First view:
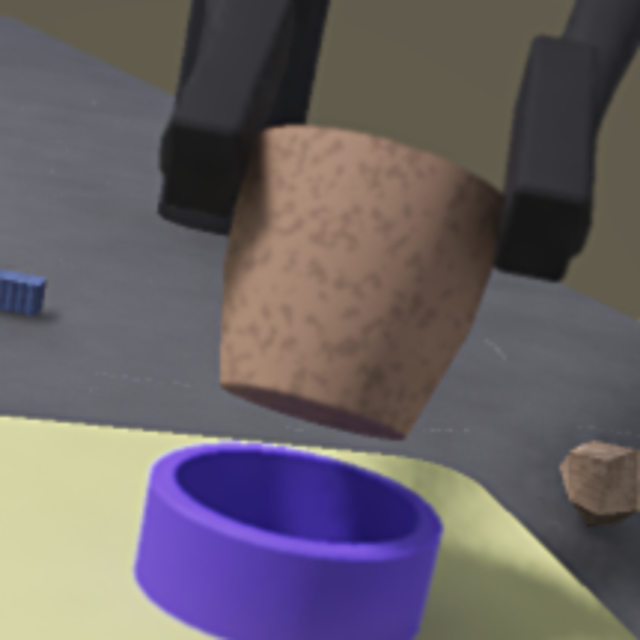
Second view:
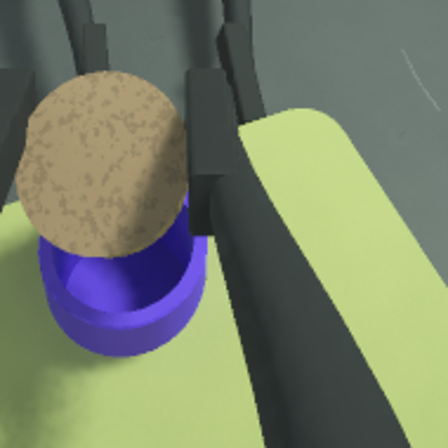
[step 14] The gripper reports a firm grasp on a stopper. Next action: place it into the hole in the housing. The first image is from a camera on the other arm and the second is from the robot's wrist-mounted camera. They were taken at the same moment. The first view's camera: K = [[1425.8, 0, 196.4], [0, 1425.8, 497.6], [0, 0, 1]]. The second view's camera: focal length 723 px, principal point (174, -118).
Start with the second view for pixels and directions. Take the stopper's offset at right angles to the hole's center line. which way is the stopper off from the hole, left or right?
right

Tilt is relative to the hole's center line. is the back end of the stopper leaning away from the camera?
no

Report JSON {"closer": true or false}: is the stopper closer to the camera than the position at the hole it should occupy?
{"closer": false}

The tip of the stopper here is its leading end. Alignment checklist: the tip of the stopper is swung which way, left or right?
right
